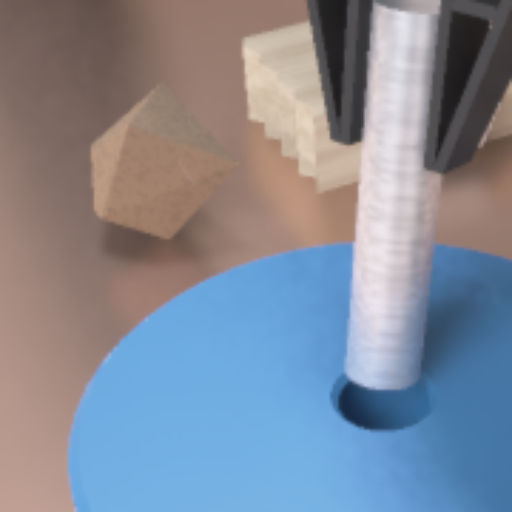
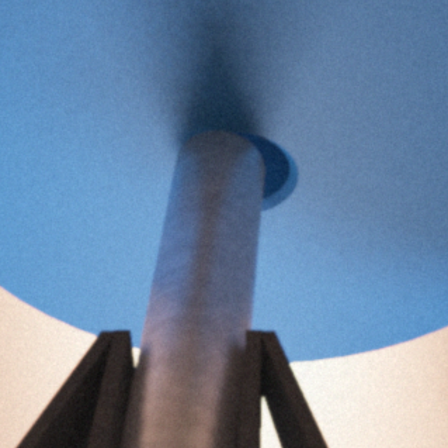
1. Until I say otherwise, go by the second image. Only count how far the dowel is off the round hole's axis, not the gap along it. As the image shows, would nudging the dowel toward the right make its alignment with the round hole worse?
No

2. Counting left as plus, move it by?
-2 mm

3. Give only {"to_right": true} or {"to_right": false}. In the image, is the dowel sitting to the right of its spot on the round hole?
{"to_right": false}

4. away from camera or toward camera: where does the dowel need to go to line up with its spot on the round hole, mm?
away from camera, 3 mm

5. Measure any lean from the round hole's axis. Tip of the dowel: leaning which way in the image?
Right

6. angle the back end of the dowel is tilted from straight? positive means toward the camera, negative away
+14°
